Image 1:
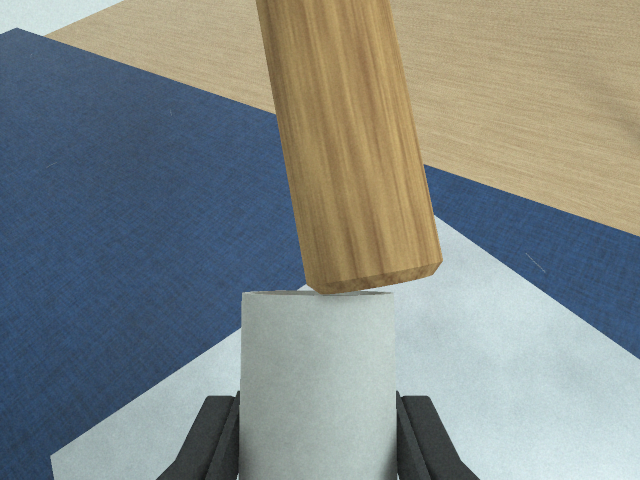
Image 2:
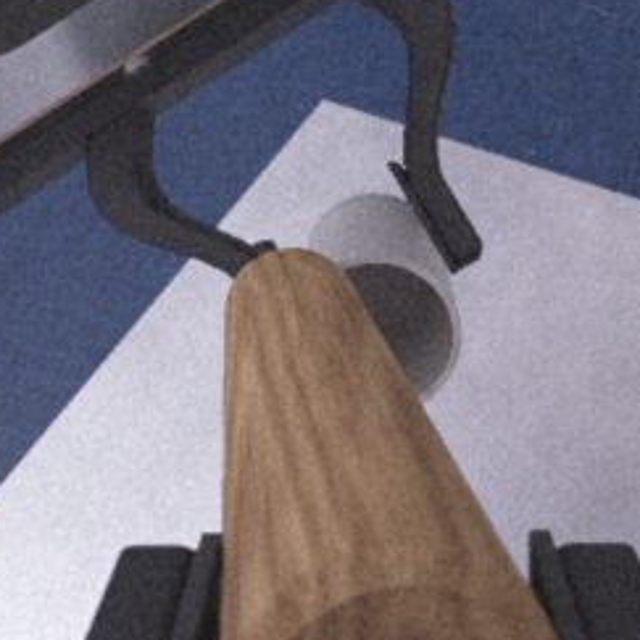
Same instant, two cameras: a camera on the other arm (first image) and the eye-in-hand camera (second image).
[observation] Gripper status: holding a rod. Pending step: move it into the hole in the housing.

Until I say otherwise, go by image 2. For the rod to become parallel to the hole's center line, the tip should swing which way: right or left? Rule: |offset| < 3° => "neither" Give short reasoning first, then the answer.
Tip at (290, 311)
50 mm back along its center line: (318, 417)
If it were straight, that would be at (258, 466)
The difference has a component of 55.9 px right
At about 8.6 px/mm, that's 55.9 / 8.6 = 6.5 mm
Its tail end leans asin(6.5 / 50) = 7° that way, so its tip points left
Final answer: right
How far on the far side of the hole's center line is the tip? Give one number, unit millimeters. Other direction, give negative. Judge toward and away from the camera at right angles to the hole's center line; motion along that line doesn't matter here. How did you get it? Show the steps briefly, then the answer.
Image 2: tip at (290, 311), hole at (376, 336)
Image 1: tip at (375, 283), hole at (317, 292)
Let g be the gap along the axis, d the offset away from image 2's camera, and s the offset to the right in image 2
s ≈ -14.7 mm
In image 2 it looks -4.5 mm out along the axis: 0.38 g + 0.92 d + 0.11 s = -4.5
In image 1 it looks 1.4 mm out along the axis: 1.0 g + 0.03 d + 0.02 s = 1.4
Solving: g = 1.8 mm, d = -3.9 mm
Final answer: -3.9
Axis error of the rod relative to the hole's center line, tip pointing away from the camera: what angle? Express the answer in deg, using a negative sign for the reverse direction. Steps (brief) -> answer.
Tip at (290, 311)
50 mm back along its center line: (318, 417)
If it were straight, that would be at (258, 466)
The difference has a component of 50.3 px towards the camera
At about 7.93 px/mm, that's 50.3 / 7.93 = 6.3 mm
Its tail end leans asin(6.3 / 50) = 7° that way, so its tip points away from the camera
Final answer: 7
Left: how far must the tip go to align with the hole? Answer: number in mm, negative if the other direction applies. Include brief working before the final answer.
Tip at (290, 311), hole at (376, 336)
Gap along the axis ≈ 1.8 mm
Pushed straight in, it lands at (291, 307)
Its miss has a component of 86.6 px left
Scale that way ≈ 5.91 px/mm
Offset = 86.6 / 5.91 = 14.7 mm
Final answer: -14.7
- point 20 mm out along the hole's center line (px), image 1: (317, 192)
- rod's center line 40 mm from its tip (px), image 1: (330, 52)
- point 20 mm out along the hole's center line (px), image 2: (377, 388)
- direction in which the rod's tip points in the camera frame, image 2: [-0.11, -0.08, 0.99]
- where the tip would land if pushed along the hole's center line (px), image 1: (375, 294)
